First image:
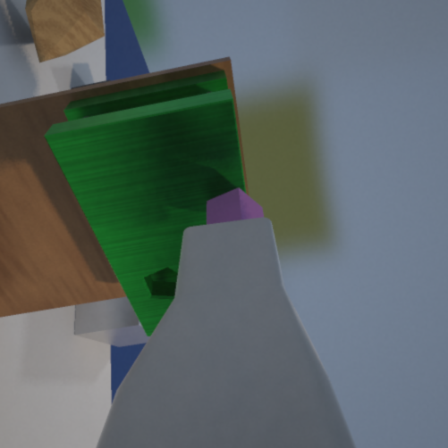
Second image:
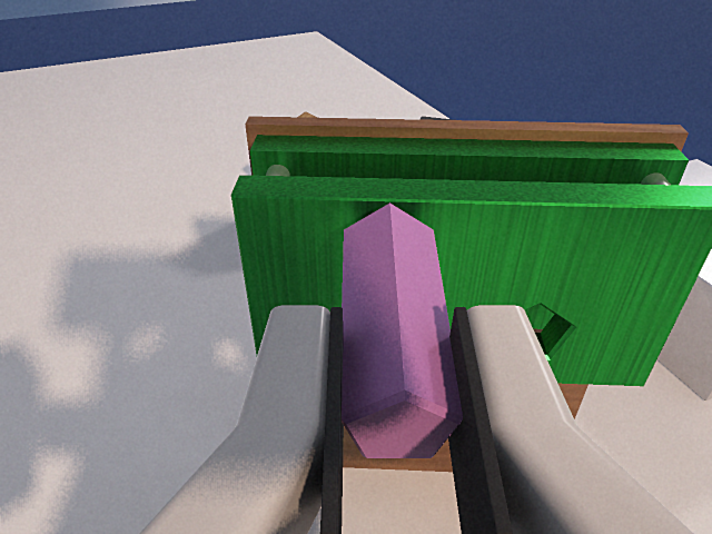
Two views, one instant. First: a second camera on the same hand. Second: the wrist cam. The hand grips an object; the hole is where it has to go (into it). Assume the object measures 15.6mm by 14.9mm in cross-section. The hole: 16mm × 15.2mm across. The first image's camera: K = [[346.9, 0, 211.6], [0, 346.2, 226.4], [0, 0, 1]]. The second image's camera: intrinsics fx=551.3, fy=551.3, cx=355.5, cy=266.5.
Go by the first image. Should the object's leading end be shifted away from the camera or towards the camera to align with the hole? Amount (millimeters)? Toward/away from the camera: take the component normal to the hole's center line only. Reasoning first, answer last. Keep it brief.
The first image: tip at [232, 209], hole at [166, 285]
The second image: tip at [387, 238], hole at [531, 335]
Let g be the gap along the axis, d the offset away from the first image's camera, and s the offset to the right in the first image
s ≈ 21.9 mm
In the first image it looks -22.0 mm out along the axis: 0.74 g + 0.66 d - 0.08 s = -22.0
In the second image it looks -19.2 mm across the axis (right is positive): 0.84 d + 0.54 s = -19.2
Solving: g = 5.6 mm, d = -36.9 mm
Answer: away, 36.9 mm
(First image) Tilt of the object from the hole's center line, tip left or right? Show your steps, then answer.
Tip at [232, 209]
10 mm back along its center line: [234, 233]
If it were straight, that would be at [236, 231]
The difference has a component of 2.1 px left
At about 3.8 px/mm, that's 2.1 / 3.8 = 0.6 mm
Its back end leans asin(0.6 / 10) = 3° that way, so its tip points right
Answer: right
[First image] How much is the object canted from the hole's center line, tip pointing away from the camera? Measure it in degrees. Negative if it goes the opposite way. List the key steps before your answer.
If it were straight, the object would be seen about 36° from end-on
It's seen about 39° from end-on
Its back end leans 39 - 36 = 3° away from the camera, so its tip points towards the camera
Answer: -3
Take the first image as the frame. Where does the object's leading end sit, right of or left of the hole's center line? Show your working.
Tip at [232, 209], hole at [166, 285]
Gap along the axis ≈ 5.5 mm
Pushed straight in, it lands at [231, 198]
Its miss has a component of 66.9 px right
Scale that way ≈ 3.05 px/mm
Offset = 66.9 / 3.05 = 21.9 mm
Answer: right
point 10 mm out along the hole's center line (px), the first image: [164, 307]
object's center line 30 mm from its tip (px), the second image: [397, 374]
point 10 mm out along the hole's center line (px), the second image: [541, 370]
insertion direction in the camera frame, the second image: [0.04, -0.62, 0.79]
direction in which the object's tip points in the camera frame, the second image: [0.00, -0.67, 0.75]
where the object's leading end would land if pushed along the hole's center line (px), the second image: [387, 221]
